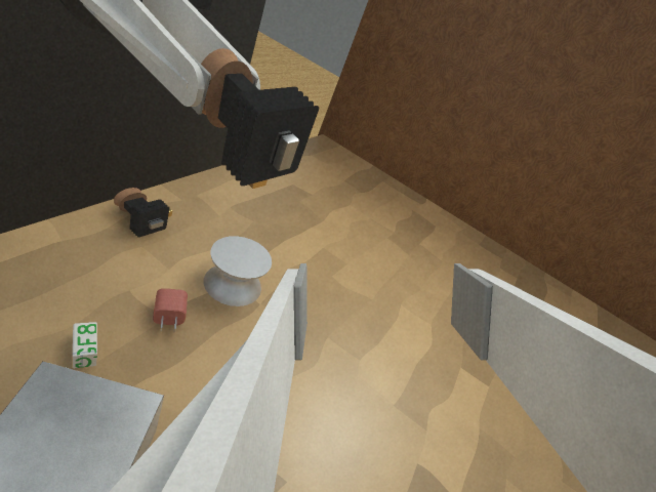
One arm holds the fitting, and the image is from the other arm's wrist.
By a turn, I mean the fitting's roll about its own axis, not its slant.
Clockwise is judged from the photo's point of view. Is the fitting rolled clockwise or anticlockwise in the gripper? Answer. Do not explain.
Anticlockwise

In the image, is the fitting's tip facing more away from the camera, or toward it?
Toward

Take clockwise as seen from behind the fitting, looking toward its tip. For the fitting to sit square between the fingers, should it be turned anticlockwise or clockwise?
Anticlockwise
